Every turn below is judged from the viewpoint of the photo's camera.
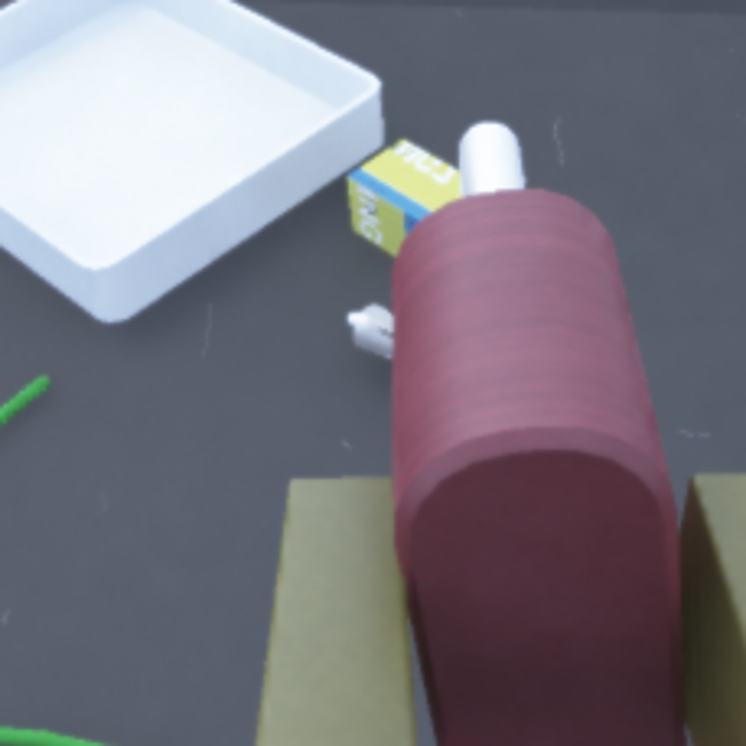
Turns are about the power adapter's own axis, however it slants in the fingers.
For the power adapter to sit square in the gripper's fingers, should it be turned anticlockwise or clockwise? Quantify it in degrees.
10 deg clockwise
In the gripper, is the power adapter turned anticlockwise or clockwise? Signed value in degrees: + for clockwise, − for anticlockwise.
-10
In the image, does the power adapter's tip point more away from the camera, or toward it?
away
